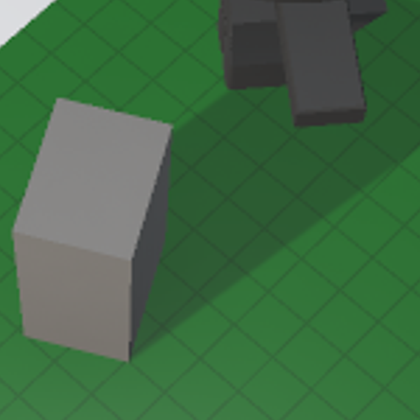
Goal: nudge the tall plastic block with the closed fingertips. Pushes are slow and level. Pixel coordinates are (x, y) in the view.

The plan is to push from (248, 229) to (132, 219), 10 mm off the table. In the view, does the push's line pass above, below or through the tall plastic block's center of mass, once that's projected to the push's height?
Above it

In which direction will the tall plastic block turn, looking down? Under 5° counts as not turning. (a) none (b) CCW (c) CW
b
